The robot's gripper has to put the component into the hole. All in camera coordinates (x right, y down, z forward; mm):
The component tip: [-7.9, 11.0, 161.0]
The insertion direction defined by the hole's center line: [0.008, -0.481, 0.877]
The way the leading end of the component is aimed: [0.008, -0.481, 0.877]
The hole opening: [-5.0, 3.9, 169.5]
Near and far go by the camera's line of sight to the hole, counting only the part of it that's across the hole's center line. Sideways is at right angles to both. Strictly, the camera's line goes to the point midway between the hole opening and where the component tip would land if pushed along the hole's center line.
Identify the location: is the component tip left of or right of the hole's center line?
left
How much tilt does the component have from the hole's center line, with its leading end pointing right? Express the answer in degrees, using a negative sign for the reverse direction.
0
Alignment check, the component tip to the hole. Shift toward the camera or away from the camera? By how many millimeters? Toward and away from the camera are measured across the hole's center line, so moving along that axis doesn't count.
toward, 2.4 mm
